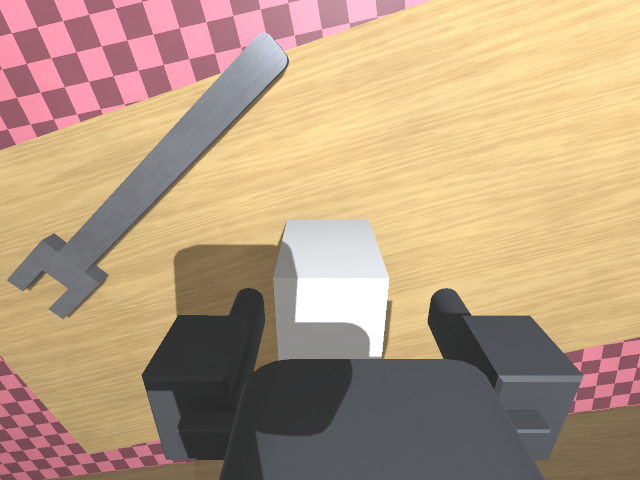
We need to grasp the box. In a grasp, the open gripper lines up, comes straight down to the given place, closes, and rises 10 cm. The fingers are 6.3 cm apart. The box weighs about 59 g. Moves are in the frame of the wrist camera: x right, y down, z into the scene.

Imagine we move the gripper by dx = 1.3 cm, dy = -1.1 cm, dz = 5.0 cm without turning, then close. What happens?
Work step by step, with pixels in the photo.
Open fingertips: [304, 270] and [423, 270]
Their height above the table: 4.9 cm
Way in: a finger hits the box at [290, 278].
Answer: A finger hits the box on the way in.
